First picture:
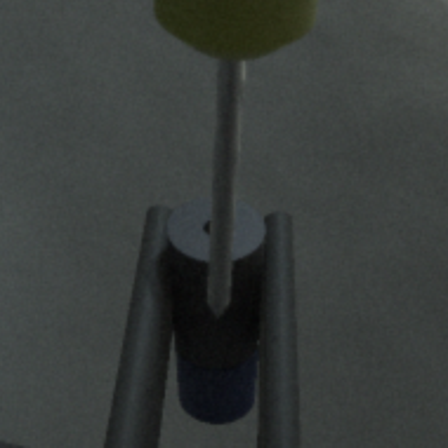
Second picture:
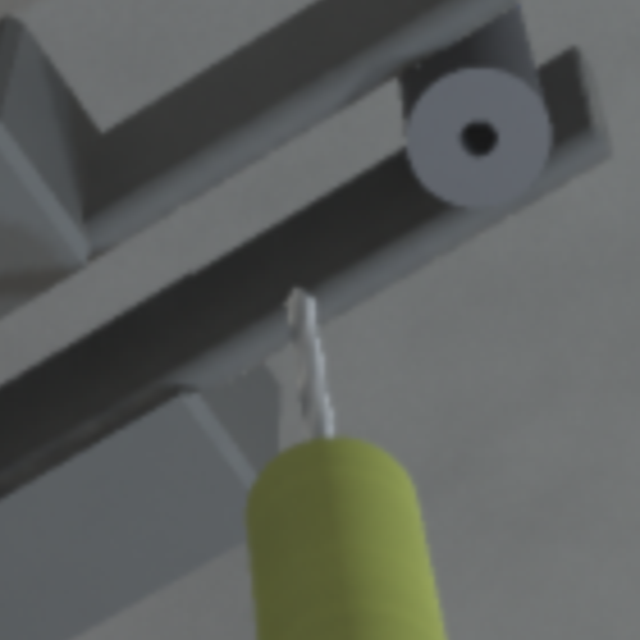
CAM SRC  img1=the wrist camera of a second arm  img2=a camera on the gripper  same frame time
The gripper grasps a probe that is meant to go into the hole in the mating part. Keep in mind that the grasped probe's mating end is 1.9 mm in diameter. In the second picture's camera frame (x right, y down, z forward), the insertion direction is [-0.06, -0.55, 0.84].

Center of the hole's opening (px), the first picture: (216, 227)
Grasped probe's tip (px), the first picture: (217, 317)
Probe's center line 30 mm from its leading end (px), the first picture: (231, 74)
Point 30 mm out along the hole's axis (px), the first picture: (217, 16)
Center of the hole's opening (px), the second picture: (478, 138)
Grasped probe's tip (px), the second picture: (297, 288)
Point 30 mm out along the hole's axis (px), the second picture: (510, 303)
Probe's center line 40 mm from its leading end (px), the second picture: (336, 548)
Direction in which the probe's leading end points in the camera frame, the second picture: [-0.10, -0.55, 0.83]
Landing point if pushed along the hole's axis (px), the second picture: (296, 262)
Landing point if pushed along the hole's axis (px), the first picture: (217, 342)
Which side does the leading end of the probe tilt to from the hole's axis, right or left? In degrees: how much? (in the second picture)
Left, 3 deg
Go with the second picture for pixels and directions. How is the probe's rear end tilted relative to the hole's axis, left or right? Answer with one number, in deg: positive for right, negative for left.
3
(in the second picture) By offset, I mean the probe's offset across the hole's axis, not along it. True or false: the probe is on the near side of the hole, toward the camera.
False
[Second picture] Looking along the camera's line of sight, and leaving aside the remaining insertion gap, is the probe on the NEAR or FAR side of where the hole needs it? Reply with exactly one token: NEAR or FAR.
FAR
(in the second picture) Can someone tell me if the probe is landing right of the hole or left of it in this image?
It's landing left of it.
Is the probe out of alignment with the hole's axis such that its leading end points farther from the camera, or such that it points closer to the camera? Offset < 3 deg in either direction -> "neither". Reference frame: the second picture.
neither
